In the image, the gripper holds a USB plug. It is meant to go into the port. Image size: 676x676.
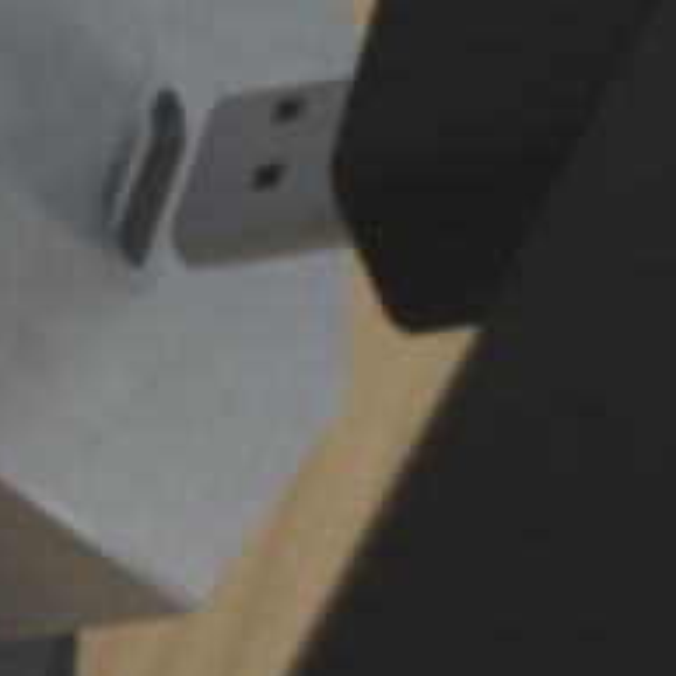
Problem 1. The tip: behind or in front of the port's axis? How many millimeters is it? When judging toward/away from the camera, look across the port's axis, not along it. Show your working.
Tip at (202, 182), port at (150, 175)
Gap along the axis ≈ 1.7 mm
Pushed straight in, it lands at (156, 189)
Its miss has a component of 3.8 px away from the viewer
Scale that way ≈ 11.66 px/mm
Offset = 3.8 / 11.66 = 0.3 mm
So: Behind, 0.3 mm

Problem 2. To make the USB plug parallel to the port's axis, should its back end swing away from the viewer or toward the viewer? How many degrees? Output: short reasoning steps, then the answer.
If it were straight, the USB plug would be seen about 67° from end-on
It's seen about 67° from end-on
Its back end leans 67 - 67 = 0°
So: 0°

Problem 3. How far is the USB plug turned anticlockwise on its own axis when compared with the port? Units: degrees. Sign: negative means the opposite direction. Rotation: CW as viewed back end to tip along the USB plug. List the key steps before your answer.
Across its tip, its midline runs from (189, 156) to (214, 208)
Matched to the port, that would run from (189, 156) to (214, 208)
So it's rolled about 0°
So: 0
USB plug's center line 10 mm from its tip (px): (469, 140)
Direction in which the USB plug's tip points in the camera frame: [-0.98, 0.16, 0.12]
